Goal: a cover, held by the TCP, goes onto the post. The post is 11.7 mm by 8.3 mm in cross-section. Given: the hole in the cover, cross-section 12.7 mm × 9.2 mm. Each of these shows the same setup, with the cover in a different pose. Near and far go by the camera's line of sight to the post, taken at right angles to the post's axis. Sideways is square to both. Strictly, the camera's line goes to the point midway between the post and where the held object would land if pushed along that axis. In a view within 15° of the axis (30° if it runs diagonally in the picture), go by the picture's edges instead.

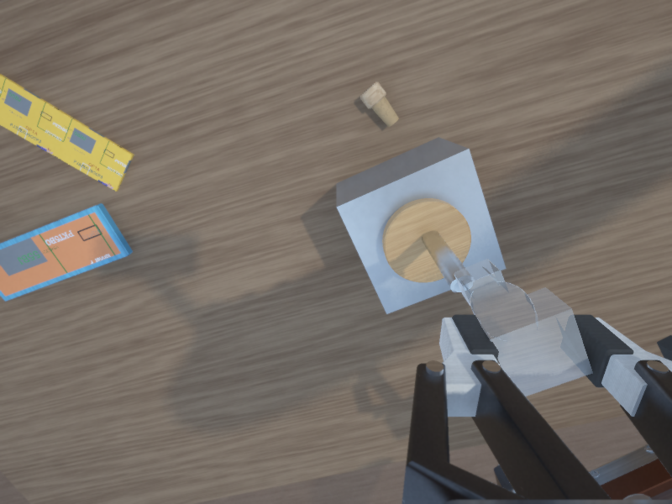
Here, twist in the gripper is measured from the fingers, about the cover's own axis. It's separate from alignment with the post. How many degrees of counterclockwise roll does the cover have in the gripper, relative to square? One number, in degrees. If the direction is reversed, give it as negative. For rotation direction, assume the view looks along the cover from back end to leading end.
26

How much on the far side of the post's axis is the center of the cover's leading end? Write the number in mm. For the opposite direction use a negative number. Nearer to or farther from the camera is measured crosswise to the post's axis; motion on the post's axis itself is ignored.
-1.8

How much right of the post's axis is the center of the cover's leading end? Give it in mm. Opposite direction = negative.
6.6
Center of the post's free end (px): (463, 285)
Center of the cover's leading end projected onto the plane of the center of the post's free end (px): (473, 275)

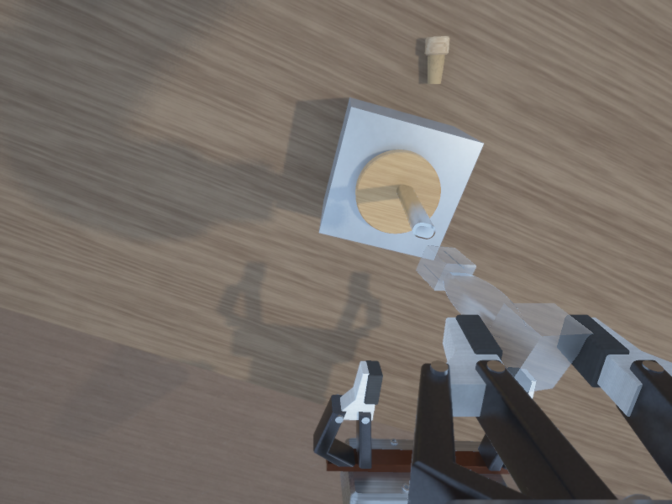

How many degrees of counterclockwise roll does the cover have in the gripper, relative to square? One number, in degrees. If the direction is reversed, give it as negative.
-17

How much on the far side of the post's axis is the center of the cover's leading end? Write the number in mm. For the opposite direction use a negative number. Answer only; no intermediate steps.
2.2
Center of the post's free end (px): (424, 232)
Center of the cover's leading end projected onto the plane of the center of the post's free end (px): (424, 236)

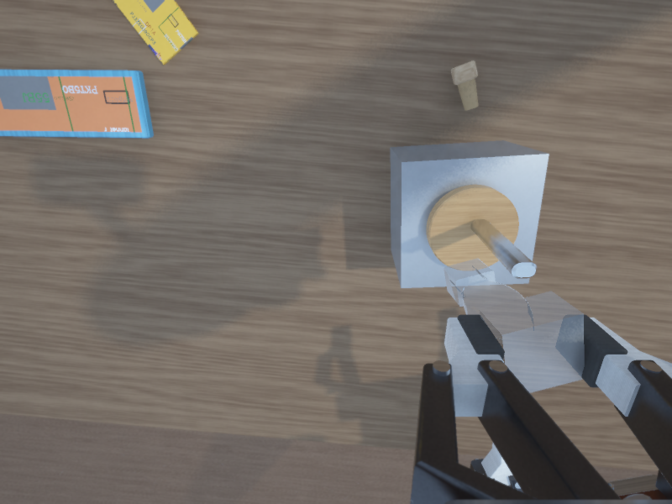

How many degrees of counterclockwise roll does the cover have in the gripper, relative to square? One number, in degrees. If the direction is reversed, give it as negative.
14

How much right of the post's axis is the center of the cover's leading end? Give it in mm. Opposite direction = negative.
-22.7
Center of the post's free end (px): (525, 271)
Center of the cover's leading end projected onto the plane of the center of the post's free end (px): (461, 272)

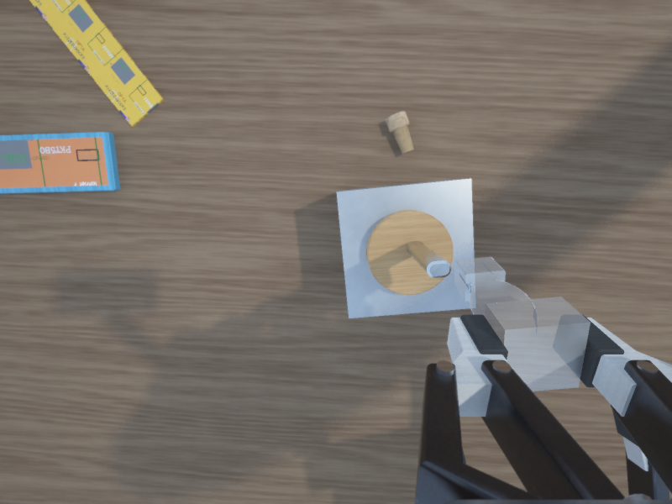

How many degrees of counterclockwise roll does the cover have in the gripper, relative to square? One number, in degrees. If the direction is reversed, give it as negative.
6

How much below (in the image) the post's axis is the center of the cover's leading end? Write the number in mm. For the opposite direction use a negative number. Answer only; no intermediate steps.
-0.6

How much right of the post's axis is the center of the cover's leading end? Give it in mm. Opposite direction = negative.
14.1
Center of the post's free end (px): (439, 269)
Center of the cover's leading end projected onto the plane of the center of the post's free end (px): (469, 268)

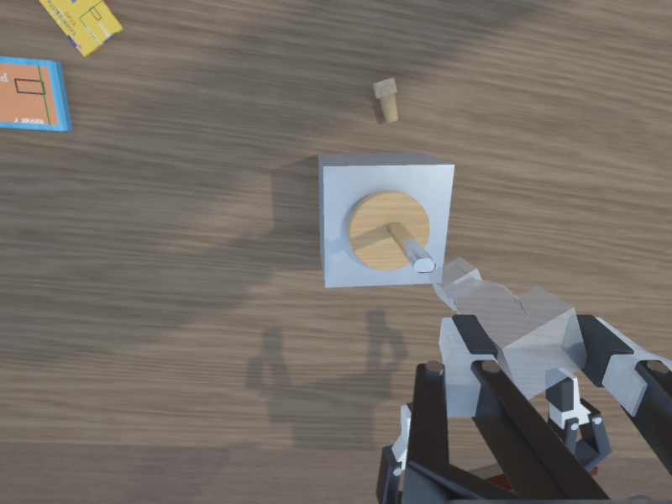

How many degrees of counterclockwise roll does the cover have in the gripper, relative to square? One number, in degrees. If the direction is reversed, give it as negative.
28

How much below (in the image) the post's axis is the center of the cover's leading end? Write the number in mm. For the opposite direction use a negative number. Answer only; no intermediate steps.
-3.9

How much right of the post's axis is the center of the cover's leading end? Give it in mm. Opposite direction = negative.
3.8
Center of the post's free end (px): (425, 266)
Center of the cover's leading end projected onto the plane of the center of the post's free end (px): (433, 259)
